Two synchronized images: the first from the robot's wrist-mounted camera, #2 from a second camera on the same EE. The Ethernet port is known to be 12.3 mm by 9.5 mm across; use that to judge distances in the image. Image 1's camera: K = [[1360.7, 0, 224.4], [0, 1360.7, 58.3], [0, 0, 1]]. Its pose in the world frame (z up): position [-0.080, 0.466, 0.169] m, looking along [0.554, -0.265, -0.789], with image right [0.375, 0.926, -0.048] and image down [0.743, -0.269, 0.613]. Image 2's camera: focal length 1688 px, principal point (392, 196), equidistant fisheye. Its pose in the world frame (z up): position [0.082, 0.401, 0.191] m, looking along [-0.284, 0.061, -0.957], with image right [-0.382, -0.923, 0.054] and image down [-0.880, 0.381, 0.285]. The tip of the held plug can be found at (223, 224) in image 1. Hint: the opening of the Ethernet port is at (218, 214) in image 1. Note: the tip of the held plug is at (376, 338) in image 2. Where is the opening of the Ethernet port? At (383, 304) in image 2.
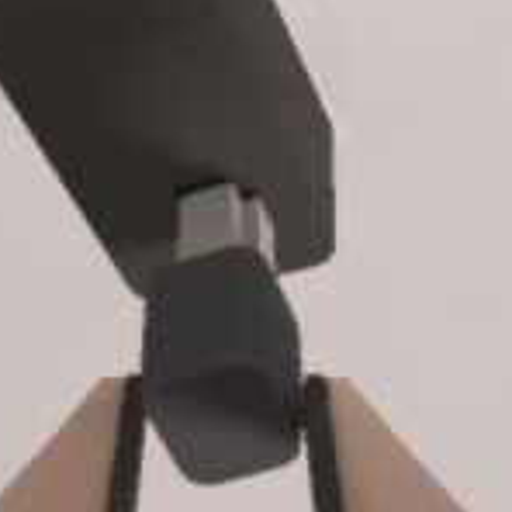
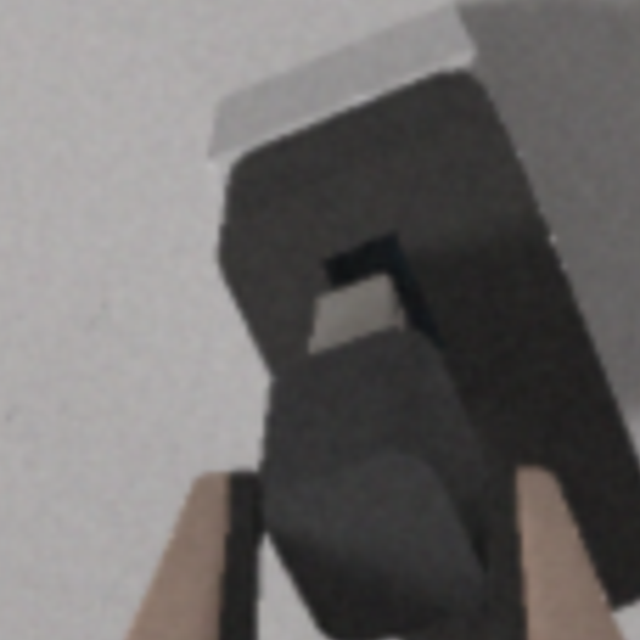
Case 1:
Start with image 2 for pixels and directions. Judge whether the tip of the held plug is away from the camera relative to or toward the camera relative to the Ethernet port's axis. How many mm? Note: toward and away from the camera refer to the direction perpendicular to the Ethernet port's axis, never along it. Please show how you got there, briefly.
Image 2: tip at (376, 338), Ethernet port at (383, 304)
Image 1: tip at (223, 224), Ethernet port at (218, 214)
Let g be the gap along the axis, d the offset away from image 2's camera, and s the offset to the right in image 2
s ≈ -1.0 mm
In image 2 it looks 2.9 mm out along the axis: 0.35 g + 0.94 d + 0.01 s = 2.9
In image 1 it looks 1.2 mm out along the axis: 0.7 g - 0.7 d + 0.12 s = 1.2
Solving: g = 3.6 mm, d = 1.7 mm
Answer: away, 1.7 mm
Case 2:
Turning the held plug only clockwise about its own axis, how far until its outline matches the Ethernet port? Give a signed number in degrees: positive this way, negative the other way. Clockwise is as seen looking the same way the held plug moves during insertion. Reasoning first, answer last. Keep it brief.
Across its tip, its midline runs from (331, 354) to (422, 322)
Matched to the Ethernet port, that would run from (331, 354) to (422, 321)
So it's rolled about 0°
Answer: 0
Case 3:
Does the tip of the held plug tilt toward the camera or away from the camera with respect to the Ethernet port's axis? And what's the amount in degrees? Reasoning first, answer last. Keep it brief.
If it were straight, the held plug would be seen about 22° from end-on
It's seen about 28° from end-on
Its tail end leans 28 - 22 = 6° away from the camera, so its tip points toward the camera
Answer: toward, 6 degrees
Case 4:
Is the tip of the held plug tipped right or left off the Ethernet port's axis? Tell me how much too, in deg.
right, 3 degrees
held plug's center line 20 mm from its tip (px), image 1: (223, 336)
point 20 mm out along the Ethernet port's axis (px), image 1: (209, 337)
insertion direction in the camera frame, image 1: [0.05, -0.61, 0.79]
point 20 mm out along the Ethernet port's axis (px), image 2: (395, 390)
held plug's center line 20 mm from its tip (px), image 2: (376, 457)
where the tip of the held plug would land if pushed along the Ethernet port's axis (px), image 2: (374, 324)
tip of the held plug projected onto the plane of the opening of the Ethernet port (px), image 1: (224, 204)
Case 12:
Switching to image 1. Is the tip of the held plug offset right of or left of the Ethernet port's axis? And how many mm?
right, 0.7 mm
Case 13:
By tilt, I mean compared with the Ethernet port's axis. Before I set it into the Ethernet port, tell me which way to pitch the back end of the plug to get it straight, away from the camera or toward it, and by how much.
Away from the camera by 7°
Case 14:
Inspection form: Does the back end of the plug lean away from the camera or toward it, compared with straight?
The back end leans 7° toward the camera.
